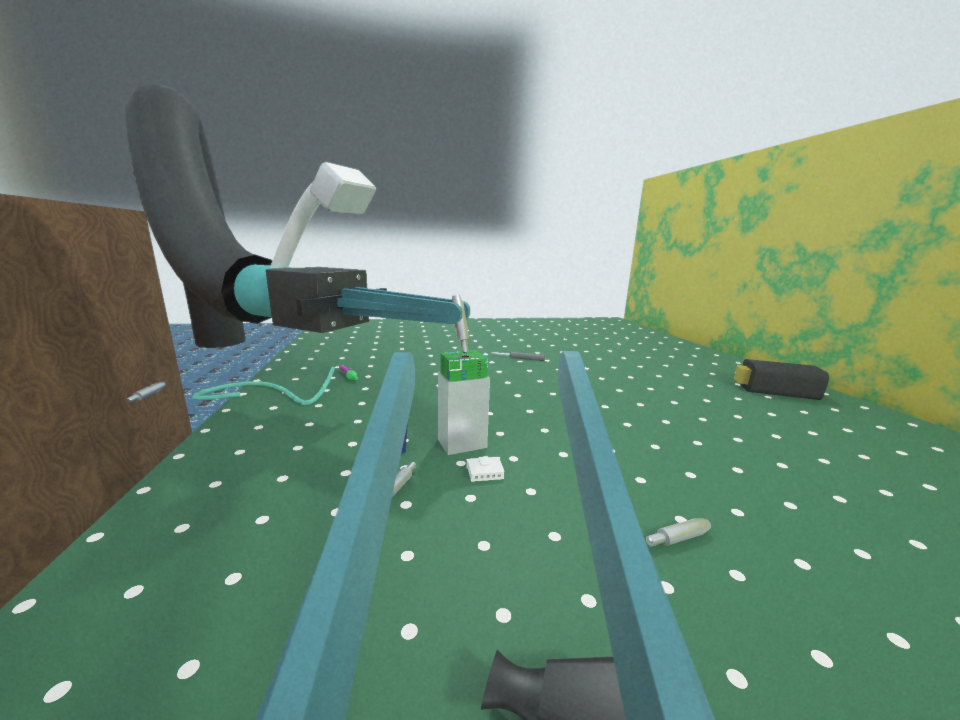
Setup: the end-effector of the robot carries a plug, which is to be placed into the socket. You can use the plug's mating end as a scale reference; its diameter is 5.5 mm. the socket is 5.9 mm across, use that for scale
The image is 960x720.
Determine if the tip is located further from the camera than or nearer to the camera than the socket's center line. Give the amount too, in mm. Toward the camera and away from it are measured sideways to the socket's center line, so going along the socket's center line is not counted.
Unclear from this view: somewhere between 5.0 mm nearer and 7.0 mm further. A closer look or another angle would help.

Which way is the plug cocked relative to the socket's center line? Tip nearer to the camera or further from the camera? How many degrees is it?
nearer, 5 deg

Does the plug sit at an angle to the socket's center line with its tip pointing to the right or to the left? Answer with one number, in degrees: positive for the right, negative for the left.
10

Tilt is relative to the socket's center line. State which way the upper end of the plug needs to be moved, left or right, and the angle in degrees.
Right, 10 degrees

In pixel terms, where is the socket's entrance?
[465, 356]

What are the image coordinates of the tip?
[465, 352]

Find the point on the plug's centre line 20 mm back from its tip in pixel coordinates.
[461, 327]

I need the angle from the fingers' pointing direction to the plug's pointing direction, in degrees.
79 deg

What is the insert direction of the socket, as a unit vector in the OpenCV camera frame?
[-0.03, 0.96, 0.29]

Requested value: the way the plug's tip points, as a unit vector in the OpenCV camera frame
[0.15, 0.97, 0.22]

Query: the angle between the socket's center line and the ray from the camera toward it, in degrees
74 deg

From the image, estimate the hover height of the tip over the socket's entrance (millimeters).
3.1 mm

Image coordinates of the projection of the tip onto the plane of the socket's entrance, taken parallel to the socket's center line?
[465, 356]

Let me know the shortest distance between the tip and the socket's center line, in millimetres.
1.7 mm
